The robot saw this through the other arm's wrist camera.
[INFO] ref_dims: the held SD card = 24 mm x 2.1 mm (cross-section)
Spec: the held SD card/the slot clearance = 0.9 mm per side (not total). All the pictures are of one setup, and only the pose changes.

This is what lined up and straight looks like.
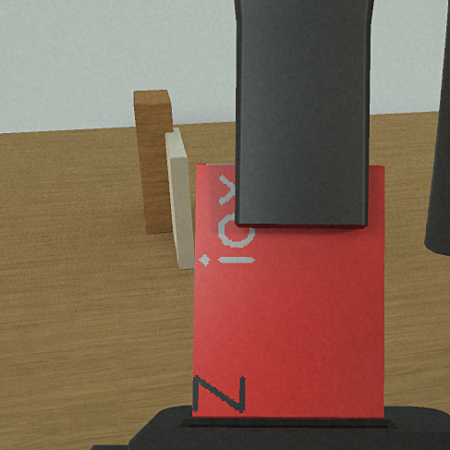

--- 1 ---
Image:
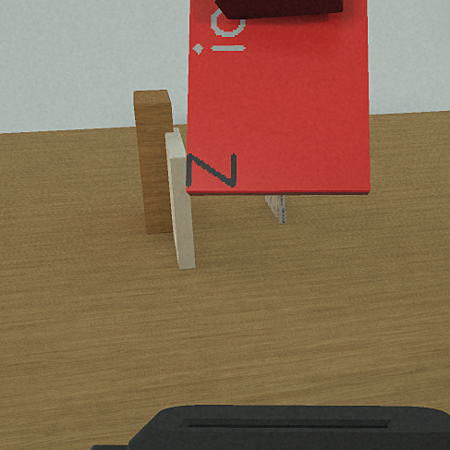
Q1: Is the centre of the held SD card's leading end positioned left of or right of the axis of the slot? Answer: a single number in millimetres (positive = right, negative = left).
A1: -1.6
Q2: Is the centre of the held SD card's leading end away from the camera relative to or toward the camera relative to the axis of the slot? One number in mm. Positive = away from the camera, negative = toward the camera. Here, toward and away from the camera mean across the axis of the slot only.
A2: 1.7
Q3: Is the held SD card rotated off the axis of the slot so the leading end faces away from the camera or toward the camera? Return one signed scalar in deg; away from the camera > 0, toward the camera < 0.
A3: -5
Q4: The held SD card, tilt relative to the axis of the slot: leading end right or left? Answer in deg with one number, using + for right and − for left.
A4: 0
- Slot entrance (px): [288, 423]
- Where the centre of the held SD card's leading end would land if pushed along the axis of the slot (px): [275, 420]

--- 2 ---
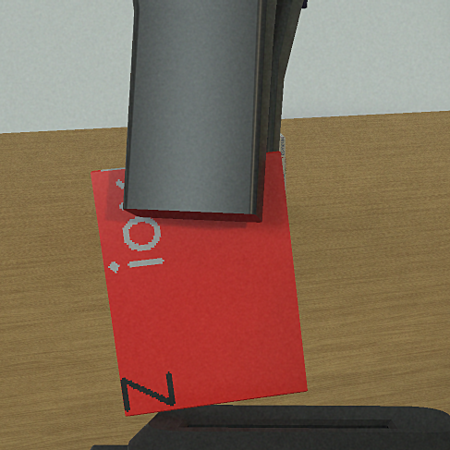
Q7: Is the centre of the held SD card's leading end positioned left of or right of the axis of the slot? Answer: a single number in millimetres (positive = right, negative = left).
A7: -9.1
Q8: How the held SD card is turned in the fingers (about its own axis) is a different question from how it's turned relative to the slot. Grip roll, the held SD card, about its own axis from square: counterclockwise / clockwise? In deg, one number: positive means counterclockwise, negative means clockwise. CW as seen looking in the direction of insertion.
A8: 9
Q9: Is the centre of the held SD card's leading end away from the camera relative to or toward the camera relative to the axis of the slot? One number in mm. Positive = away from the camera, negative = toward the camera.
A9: 4.9
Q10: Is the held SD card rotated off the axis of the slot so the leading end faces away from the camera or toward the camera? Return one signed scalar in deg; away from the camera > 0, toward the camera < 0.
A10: 8
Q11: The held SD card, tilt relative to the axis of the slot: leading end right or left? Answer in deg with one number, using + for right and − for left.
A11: 7
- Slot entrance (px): [288, 423]
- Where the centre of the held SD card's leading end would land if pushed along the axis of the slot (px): [217, 415]

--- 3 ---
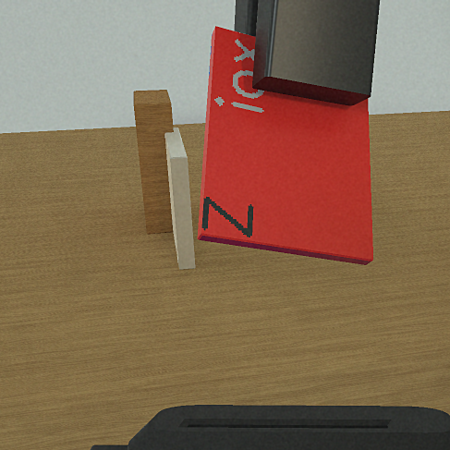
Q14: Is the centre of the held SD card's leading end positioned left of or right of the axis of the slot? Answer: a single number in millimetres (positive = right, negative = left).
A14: -0.2
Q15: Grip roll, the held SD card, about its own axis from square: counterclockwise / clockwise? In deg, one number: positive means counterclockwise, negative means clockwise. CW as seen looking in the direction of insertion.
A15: -1
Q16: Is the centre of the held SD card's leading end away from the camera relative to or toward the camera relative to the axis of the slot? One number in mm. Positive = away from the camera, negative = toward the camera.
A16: 2.1
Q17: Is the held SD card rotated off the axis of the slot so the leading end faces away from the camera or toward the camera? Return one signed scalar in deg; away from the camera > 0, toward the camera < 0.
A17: -18
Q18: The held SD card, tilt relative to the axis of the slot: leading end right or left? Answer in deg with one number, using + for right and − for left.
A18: 0
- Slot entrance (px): [288, 423]
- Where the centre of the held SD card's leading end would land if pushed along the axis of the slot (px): [287, 419]

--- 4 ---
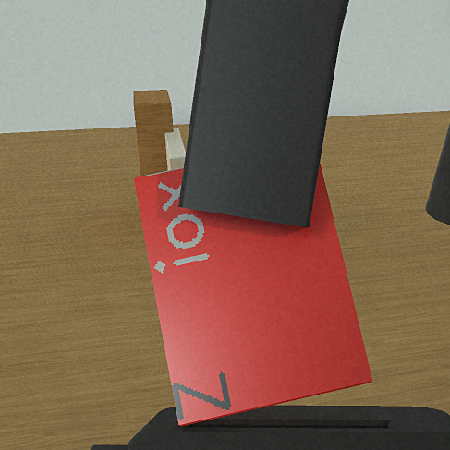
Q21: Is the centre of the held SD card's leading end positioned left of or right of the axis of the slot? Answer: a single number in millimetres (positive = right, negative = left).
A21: -1.4
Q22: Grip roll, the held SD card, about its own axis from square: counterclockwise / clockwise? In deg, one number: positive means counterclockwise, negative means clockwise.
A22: 3
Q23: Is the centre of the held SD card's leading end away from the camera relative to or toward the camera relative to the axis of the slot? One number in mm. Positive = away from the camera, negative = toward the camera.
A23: -2.8
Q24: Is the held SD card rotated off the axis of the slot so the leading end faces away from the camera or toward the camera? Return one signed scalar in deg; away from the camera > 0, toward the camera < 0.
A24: -9
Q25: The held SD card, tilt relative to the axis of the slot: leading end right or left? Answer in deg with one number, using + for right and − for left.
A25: 13
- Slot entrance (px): [288, 423]
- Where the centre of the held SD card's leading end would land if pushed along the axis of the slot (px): [276, 428]

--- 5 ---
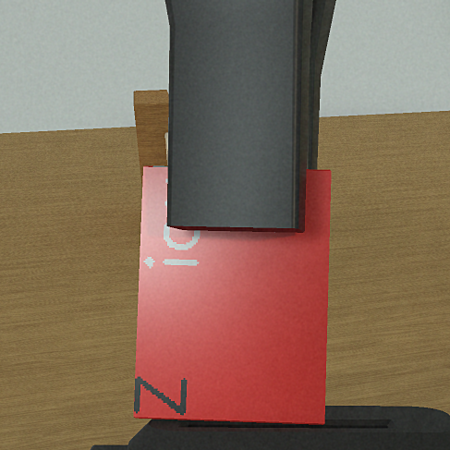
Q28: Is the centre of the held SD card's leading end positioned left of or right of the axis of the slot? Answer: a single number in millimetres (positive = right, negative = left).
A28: -7.4
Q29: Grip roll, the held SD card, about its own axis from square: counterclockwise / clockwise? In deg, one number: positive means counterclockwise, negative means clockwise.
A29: 6
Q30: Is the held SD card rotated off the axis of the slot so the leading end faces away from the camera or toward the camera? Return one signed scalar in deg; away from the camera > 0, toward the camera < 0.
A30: 0
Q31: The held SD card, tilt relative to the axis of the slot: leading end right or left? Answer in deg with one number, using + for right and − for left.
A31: -1
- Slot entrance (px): [288, 423]
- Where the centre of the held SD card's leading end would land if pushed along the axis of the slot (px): [229, 423]

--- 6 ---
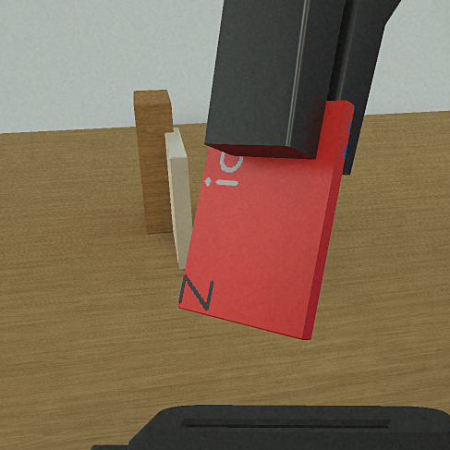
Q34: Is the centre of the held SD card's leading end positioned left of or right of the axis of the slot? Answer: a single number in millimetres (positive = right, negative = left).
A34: -6.7
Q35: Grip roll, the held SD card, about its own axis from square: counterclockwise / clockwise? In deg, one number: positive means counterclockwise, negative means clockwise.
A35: 0
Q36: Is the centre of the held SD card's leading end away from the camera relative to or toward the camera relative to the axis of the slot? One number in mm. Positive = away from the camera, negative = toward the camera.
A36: 9.6
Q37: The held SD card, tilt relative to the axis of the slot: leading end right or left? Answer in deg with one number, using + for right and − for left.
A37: -10
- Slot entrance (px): [288, 423]
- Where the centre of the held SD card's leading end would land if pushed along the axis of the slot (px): [238, 408]

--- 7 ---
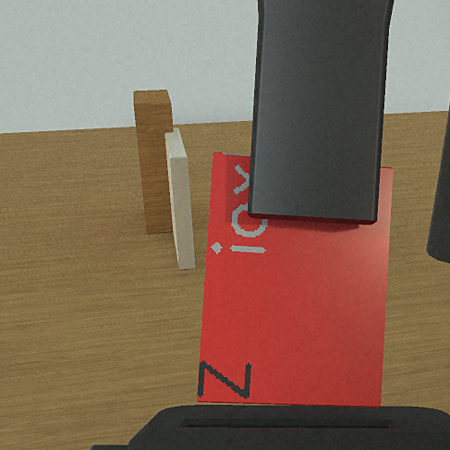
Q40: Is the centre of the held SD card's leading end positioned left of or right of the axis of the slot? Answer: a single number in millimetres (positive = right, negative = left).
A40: 0.1
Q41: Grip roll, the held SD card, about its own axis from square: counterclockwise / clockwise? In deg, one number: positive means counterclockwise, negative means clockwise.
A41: 8
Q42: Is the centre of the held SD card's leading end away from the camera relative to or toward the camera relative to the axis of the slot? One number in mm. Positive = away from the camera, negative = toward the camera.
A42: 2.5
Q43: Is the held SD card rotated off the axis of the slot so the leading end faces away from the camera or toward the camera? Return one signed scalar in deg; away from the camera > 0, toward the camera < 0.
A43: 0
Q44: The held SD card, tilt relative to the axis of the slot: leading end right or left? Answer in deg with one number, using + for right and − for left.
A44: -3
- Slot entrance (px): [288, 423]
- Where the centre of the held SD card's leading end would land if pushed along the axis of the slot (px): [289, 419]
